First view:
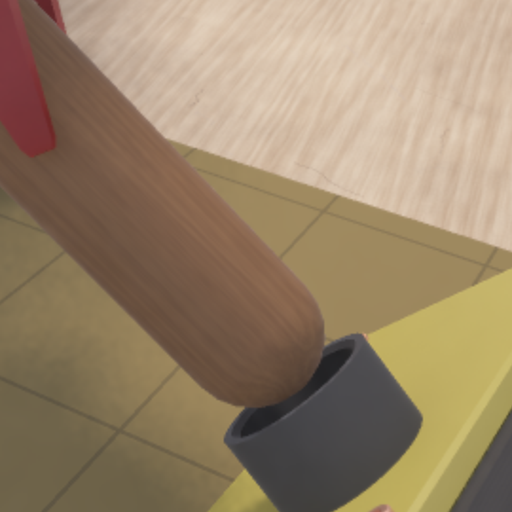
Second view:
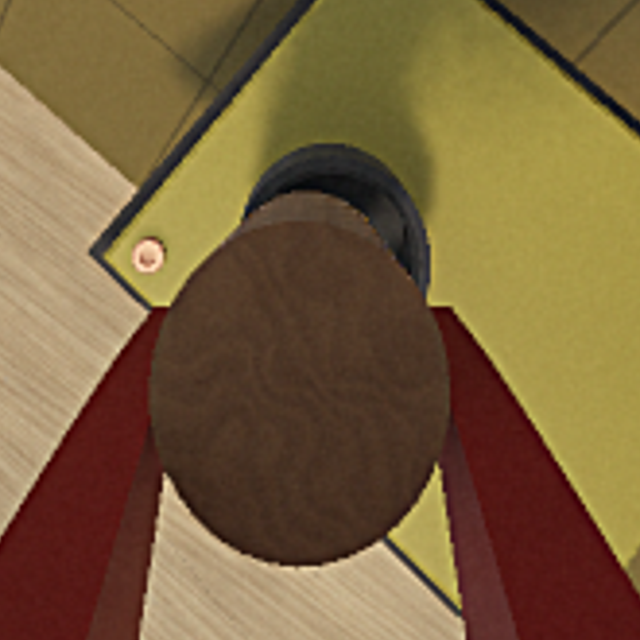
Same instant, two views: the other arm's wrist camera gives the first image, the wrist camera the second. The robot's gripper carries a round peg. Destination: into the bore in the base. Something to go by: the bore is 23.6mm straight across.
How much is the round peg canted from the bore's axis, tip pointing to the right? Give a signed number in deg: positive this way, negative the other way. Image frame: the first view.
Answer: +7
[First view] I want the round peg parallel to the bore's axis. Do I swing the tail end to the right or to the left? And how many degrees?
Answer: right, 7 degrees
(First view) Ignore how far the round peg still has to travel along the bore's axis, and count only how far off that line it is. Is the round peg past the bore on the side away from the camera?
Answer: No
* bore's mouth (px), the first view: (293, 387)
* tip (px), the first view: (301, 384)
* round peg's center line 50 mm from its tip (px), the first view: (80, 157)
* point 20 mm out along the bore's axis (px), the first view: (220, 291)
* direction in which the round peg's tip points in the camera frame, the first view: [0.68, 0.72, 0.15]
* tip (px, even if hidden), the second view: (307, 275)
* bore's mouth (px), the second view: (332, 261)
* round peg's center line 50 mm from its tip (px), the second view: (303, 330)
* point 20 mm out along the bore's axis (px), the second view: (336, 296)
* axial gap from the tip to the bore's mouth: 0.4 mm
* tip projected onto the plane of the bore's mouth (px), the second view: (307, 275)
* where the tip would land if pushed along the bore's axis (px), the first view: (302, 386)
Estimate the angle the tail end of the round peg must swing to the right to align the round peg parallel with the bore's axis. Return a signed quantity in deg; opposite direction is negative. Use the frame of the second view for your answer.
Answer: +1
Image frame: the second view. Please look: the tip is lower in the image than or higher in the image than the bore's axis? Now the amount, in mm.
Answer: lower, 1.8 mm
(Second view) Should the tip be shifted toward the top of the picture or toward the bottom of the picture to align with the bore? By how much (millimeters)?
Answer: up, 1.8 mm
